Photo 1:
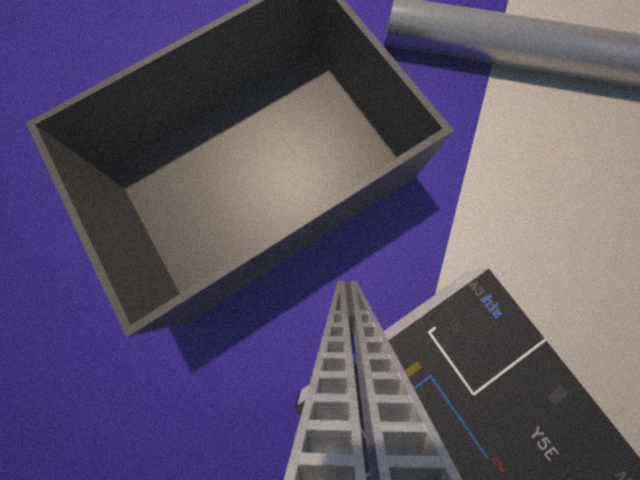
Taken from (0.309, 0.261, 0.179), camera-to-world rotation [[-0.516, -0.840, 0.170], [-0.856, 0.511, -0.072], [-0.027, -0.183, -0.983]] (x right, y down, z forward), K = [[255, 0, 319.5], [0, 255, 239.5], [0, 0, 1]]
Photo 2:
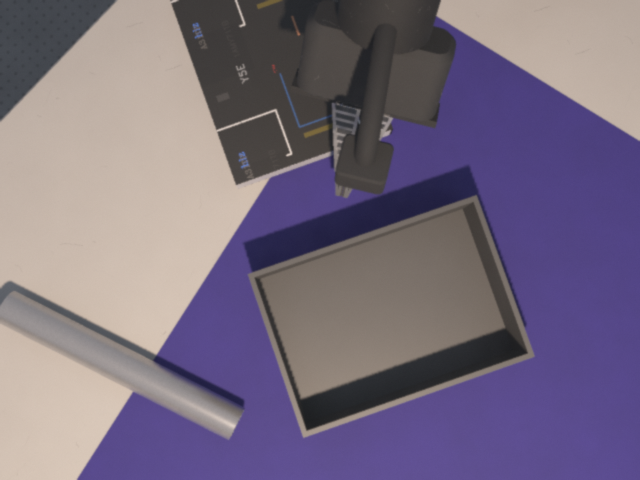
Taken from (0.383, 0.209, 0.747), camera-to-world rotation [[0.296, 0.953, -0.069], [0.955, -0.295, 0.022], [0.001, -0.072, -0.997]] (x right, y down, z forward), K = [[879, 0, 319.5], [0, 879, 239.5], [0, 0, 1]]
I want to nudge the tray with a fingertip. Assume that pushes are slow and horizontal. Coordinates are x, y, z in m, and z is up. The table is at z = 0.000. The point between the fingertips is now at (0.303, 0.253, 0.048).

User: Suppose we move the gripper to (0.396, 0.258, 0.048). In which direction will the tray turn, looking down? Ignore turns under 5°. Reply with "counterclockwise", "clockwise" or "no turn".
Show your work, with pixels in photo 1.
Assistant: The push goes from (346, 289) to (252, 150).
In photo 1, it goes mostly up.
The center of mass is at (253, 160). Projected to the push's height, it's at (239, 135).
The push's line passes through the center of mass.
Pushing up, through the center of mass, slides it with almost no turn.
Answer: no turn
